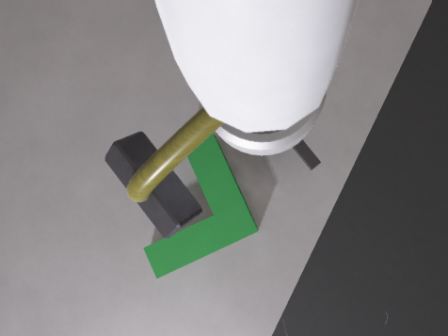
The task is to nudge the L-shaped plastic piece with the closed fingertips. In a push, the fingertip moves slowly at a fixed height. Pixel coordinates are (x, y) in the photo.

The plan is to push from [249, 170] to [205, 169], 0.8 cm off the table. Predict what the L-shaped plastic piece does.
It slides, and turns counterclockwise by about 20° (seen from above).
